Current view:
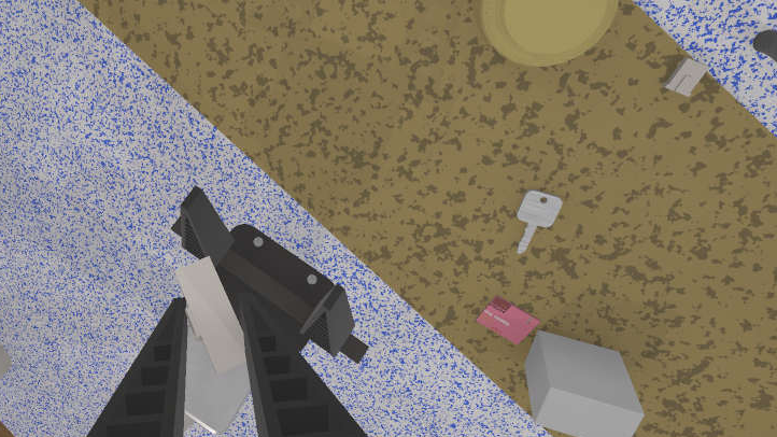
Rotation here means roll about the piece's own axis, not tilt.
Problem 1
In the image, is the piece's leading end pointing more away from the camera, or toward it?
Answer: away

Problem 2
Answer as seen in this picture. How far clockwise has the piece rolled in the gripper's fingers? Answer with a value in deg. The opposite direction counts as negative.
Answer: -20

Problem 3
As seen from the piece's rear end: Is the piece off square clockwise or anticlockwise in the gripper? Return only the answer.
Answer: anticlockwise

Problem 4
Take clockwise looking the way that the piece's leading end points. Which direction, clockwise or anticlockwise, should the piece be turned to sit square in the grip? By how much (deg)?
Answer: 20° clockwise
